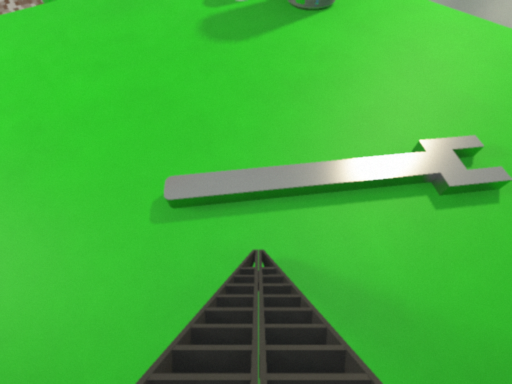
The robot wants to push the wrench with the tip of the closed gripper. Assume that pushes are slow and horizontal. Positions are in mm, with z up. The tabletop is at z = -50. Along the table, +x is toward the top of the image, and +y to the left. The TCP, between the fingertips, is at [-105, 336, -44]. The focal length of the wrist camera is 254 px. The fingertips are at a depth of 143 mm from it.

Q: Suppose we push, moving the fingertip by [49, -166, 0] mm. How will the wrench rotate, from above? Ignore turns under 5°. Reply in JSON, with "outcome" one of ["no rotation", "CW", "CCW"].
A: {"outcome": "no rotation"}
